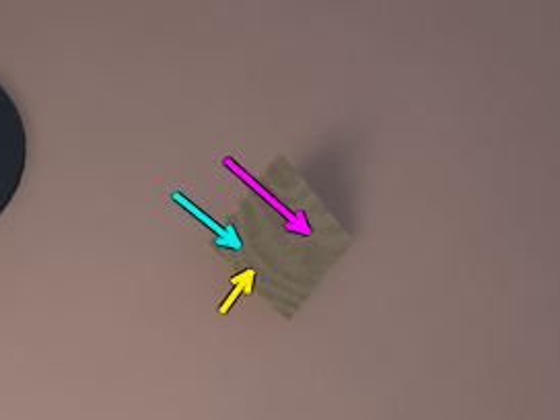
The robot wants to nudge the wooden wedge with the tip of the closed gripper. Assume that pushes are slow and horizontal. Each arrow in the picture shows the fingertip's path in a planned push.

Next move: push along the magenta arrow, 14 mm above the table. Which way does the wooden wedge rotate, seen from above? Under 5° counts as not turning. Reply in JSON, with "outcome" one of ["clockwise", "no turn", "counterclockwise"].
{"outcome": "clockwise"}
